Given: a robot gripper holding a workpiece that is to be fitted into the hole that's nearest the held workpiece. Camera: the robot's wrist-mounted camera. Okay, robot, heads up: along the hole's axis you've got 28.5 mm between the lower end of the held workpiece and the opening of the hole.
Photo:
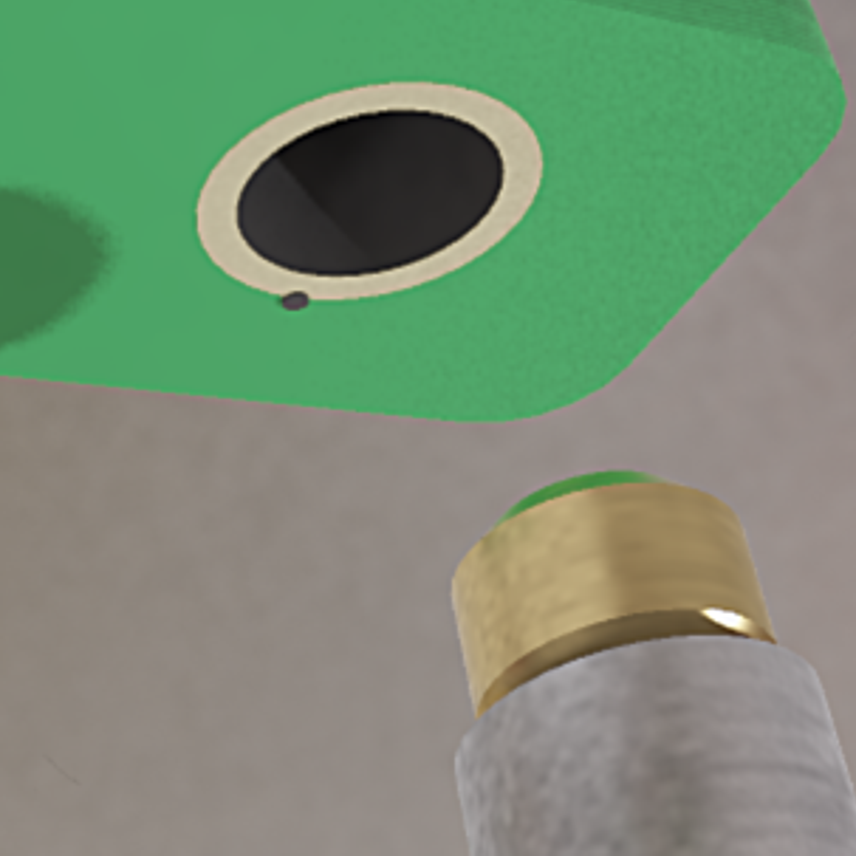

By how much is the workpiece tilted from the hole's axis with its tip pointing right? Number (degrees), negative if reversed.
2
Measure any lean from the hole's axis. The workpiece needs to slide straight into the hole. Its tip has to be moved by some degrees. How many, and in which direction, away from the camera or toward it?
3 degrees, toward the camera.
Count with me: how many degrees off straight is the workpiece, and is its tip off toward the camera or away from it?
3 degrees, away from the camera.
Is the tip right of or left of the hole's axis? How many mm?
Right, 8.3 mm
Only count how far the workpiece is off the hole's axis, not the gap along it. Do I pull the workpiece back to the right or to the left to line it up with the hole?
left
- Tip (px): (589, 529)
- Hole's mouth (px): (371, 196)
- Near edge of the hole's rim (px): (347, 115)
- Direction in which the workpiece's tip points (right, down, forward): [-0.19, -0.73, 0.65]
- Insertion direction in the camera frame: [-0.23, -0.76, 0.61]
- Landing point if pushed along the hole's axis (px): (489, 169)
